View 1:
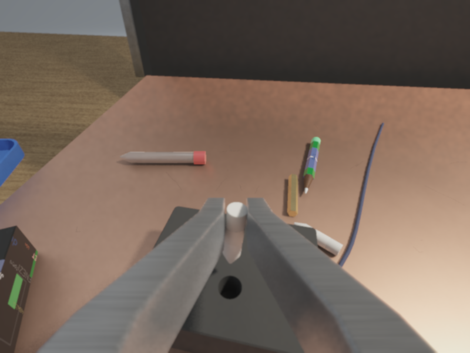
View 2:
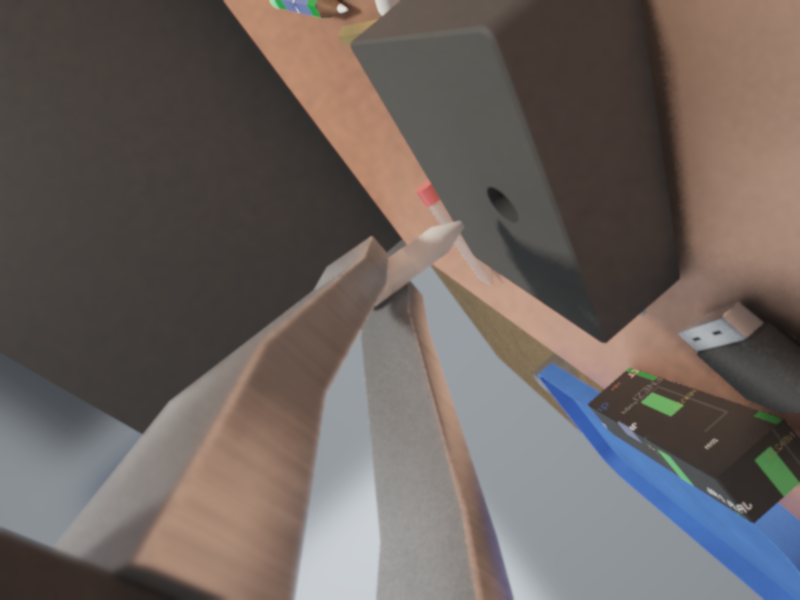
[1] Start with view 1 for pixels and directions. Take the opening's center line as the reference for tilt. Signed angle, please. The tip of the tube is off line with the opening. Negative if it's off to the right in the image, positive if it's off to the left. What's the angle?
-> 3.8°

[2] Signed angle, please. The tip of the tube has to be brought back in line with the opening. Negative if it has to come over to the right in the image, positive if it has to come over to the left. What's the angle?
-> -3.8°

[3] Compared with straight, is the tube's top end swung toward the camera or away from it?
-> The top end is swung away from the camera.

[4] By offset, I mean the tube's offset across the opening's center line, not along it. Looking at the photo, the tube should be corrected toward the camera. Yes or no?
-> Yes
